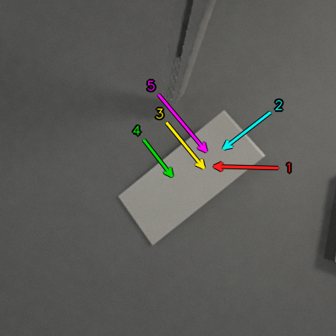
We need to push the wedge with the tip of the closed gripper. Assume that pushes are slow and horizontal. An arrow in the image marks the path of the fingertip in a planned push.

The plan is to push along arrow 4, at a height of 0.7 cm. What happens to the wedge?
It slides, and turns counterclockwise by about 20° (seen from above).
